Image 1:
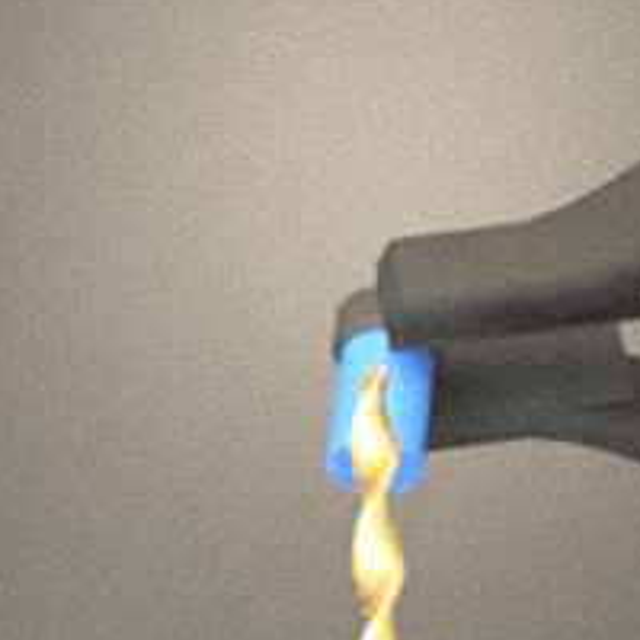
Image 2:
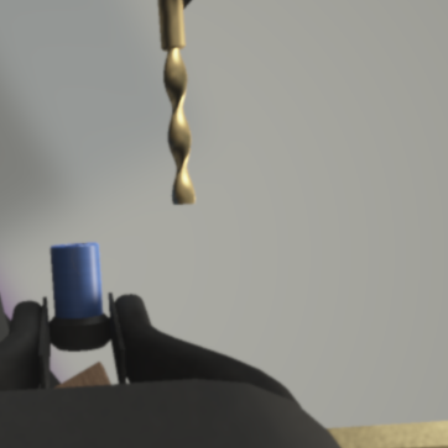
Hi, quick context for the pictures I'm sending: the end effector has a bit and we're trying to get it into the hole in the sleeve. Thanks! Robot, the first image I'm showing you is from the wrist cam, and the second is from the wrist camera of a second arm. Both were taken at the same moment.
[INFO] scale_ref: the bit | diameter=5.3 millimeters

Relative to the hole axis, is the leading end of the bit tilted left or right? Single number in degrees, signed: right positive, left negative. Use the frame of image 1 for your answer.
-7

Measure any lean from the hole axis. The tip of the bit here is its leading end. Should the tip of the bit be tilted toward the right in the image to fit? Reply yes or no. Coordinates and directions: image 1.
yes

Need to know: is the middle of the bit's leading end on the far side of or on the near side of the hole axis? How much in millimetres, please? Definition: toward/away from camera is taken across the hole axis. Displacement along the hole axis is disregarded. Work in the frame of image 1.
25.6 mm to the near side

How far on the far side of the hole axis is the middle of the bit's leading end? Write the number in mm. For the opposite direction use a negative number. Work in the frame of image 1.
-25.6
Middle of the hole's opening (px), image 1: [375, 468]
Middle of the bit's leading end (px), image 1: [373, 381]
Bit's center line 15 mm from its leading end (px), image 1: [378, 502]
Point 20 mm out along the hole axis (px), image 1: [358, 610]
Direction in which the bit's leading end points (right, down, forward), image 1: [-0.02, -0.89, 0.46]
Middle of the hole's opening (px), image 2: [74, 244]
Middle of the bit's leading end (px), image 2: [183, 203]
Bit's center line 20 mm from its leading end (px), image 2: [177, 114]
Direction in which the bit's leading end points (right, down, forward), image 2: [0.10, 0.98, 0.18]
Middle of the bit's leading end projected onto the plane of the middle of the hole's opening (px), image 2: [185, 237]
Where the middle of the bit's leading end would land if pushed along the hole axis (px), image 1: [381, 324]
